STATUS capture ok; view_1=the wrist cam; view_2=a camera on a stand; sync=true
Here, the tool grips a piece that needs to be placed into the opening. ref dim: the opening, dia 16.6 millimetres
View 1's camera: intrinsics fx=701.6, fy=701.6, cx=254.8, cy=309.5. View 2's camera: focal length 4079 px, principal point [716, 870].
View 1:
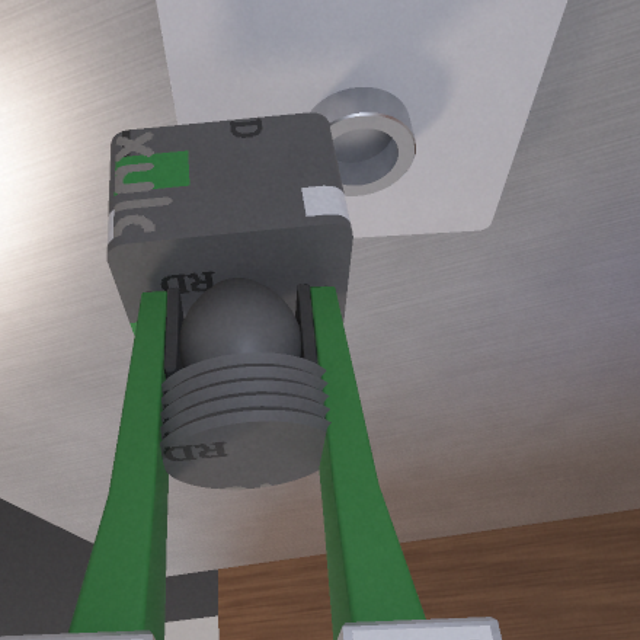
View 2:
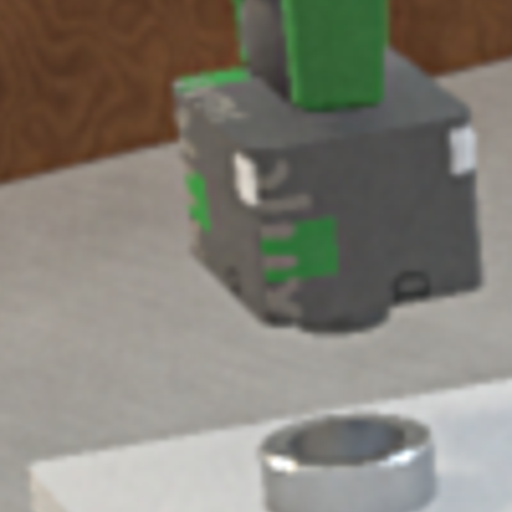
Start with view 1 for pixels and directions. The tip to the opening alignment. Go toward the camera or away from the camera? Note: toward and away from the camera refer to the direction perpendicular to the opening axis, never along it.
away

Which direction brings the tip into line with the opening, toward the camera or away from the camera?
away

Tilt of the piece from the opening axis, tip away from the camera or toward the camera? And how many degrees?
toward, 1 degree

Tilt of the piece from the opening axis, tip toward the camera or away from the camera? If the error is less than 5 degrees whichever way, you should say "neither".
neither
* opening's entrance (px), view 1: [360, 158]
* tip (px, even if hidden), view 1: [223, 159]
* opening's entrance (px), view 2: [345, 439]
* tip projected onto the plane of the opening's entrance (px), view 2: [346, 374]
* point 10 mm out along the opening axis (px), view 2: [339, 370]
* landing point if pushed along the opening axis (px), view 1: [223, 131]
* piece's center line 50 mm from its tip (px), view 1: [243, 382]

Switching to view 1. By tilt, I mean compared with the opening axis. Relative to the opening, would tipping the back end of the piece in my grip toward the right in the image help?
No
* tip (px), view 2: [341, 318]
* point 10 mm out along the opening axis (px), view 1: [365, 191]
